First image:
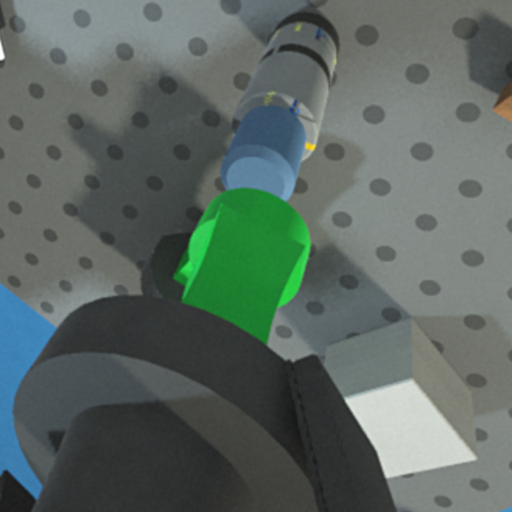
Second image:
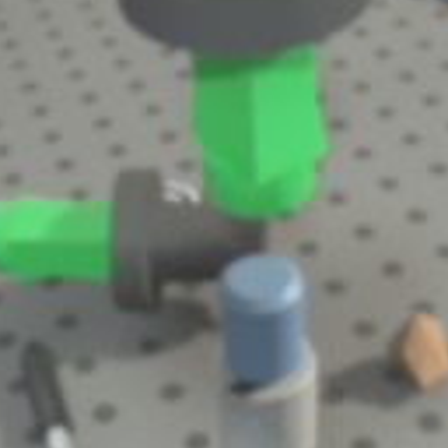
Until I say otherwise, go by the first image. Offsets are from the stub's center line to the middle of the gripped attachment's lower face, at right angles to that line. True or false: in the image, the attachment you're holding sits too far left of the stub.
False

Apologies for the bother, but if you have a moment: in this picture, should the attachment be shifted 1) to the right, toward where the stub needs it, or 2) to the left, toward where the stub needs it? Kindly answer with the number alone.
2

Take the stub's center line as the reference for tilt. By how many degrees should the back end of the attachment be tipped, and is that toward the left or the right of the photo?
2°, toward the right.

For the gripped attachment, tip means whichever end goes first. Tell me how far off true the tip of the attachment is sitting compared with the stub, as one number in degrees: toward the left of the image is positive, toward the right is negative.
-2°

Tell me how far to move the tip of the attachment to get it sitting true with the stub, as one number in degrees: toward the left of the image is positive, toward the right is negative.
2°

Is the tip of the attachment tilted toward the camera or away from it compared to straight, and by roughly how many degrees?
Toward the camera, 2°

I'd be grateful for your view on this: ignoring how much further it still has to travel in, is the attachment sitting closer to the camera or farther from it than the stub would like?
closer

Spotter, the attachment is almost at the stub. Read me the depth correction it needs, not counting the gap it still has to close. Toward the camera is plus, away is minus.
-3.1 mm

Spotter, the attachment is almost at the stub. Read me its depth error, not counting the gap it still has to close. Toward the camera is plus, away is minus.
+3.1 mm
